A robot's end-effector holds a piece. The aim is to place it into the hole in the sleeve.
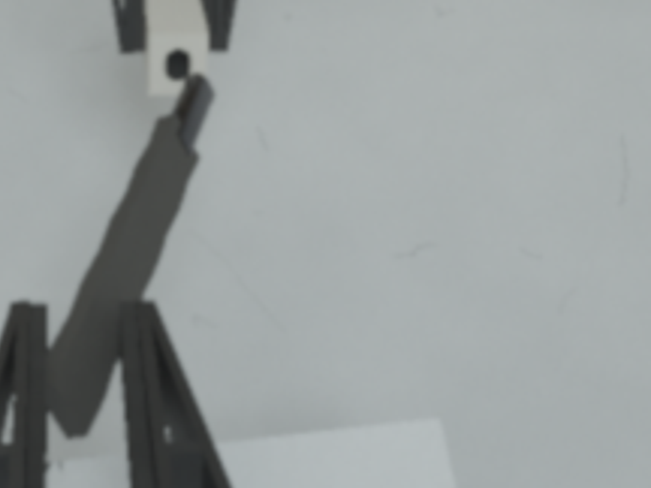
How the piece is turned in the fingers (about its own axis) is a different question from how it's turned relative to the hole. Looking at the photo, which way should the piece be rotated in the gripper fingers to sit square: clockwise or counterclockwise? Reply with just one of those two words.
clockwise
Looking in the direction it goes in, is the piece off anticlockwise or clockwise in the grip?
anticlockwise
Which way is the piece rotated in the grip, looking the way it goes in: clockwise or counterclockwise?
counterclockwise
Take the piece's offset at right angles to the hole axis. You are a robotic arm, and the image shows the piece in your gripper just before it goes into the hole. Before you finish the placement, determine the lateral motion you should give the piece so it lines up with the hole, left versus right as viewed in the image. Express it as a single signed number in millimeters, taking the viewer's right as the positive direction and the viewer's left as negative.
-3.4 mm
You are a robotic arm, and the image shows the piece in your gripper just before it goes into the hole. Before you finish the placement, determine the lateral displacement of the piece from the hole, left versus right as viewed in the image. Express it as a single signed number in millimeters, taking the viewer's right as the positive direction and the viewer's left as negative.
+3.4 mm
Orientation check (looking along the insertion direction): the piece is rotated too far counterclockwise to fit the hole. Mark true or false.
True
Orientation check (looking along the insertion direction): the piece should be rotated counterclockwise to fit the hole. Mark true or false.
False
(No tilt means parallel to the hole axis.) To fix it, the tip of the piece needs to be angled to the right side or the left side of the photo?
It needs to be angled to the left side.
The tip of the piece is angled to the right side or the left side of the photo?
It is angled to the right side.
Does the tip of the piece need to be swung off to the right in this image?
No.
